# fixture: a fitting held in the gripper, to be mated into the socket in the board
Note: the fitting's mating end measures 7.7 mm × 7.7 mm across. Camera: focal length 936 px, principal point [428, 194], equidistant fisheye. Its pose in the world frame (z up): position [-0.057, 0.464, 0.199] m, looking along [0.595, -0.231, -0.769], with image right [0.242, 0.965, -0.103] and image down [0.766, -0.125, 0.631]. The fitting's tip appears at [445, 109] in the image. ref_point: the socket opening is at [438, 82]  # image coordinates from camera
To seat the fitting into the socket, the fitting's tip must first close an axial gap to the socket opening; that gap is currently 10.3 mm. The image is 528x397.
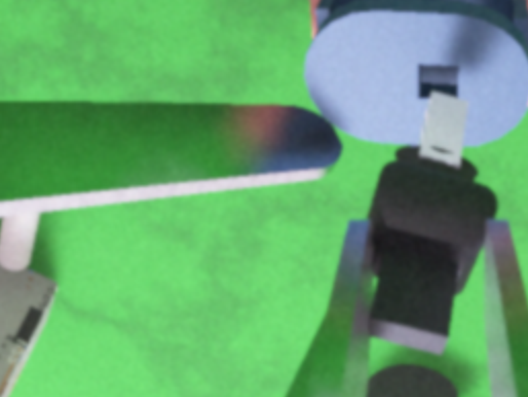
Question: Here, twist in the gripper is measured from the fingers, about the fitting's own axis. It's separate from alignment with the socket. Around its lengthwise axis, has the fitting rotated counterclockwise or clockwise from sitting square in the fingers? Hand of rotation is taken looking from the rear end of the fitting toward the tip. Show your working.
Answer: Across its tip, its midline runs from [427, 104] to [463, 114]
Square in the fingers, that would run from [427, 108] to [464, 111]
So it's rolled about 14° clockwise
=> Clockwise

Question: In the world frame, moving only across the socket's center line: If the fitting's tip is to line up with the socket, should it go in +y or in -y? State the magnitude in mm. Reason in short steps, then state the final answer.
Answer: Move right ≈ -2.5 mm, along [0.37, 0.93, 0.00]
Move away from the camera ≈ 0.4 mm, along [0.93, -0.37, 0.00]
y: -2.5 × 0.93 + 0.4 × -0.37 = -2.5 mm
=> -y, 2.5 mm

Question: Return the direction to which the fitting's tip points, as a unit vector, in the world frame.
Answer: [-0.06, 0.03, -1.00]

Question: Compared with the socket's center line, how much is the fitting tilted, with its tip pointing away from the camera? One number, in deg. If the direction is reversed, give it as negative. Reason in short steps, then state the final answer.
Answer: If it were straight, the fitting would be seen about 34° from end-on
It's seen about 38° from end-on
Its rear end leans 38 - 34 = 4° away from the camera, so its tip points towards the camera
=> -4

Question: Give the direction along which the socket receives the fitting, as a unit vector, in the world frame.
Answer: [0.00, 0.00, -1.00]

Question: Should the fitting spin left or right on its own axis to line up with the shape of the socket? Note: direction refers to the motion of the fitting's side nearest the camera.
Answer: Left

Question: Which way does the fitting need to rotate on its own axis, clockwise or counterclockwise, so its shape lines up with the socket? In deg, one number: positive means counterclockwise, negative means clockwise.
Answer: 15

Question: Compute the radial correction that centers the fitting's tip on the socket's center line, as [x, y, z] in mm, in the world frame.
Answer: [-0.6, -2.5, 0.0]

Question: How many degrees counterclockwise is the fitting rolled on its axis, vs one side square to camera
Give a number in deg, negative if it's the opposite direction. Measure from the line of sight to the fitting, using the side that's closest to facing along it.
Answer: -7

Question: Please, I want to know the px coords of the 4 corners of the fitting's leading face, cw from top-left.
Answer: [432, 90], [468, 100], [458, 128], [423, 118]

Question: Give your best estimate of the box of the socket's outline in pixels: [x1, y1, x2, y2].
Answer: [417, 64, 458, 100]

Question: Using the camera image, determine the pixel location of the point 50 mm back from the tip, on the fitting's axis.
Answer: [414, 294]

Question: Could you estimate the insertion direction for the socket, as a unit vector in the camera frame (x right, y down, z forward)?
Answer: [0.10, -0.63, 0.77]

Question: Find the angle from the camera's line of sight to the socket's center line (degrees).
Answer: 33 deg

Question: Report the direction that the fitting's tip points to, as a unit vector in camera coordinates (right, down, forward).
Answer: [0.12, -0.68, 0.73]

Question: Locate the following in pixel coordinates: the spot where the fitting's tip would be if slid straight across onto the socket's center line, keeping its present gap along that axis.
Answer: [433, 109]

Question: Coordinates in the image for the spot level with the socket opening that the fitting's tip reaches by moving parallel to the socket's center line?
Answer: [449, 82]

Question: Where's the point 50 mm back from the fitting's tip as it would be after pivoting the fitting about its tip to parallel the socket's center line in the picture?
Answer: [418, 281]

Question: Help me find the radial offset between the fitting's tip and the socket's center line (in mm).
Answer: 2.5 mm
